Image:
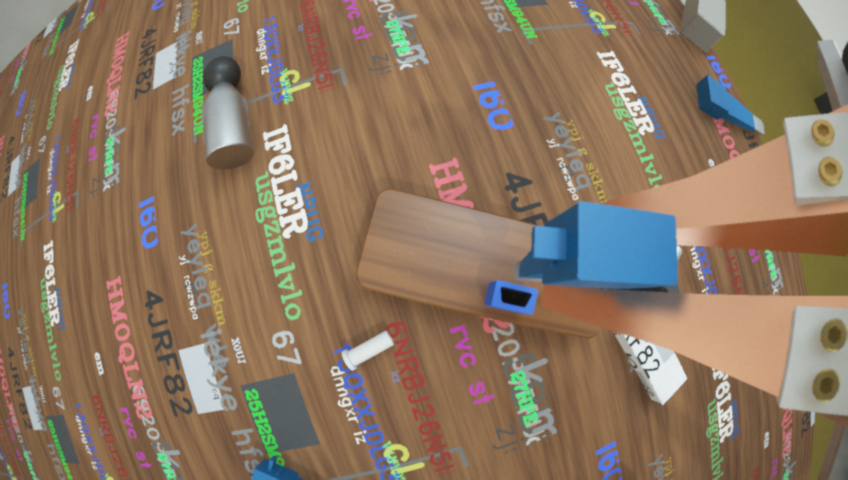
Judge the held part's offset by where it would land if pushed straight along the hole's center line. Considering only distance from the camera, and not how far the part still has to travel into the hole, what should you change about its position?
Move it closer to the camera
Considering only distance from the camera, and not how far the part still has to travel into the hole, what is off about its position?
It is too far from the camera
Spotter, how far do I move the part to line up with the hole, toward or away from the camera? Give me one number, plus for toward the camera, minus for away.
+3.1 mm
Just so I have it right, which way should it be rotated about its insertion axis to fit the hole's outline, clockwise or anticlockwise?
Clockwise
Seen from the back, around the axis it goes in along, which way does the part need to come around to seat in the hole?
Clockwise
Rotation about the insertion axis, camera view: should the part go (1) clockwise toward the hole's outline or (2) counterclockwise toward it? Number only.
1
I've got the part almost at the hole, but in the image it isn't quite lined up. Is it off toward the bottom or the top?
top
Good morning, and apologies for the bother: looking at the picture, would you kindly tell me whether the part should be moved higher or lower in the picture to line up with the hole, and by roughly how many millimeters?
Lower, by 8.8 mm
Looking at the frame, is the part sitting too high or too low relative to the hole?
Too high
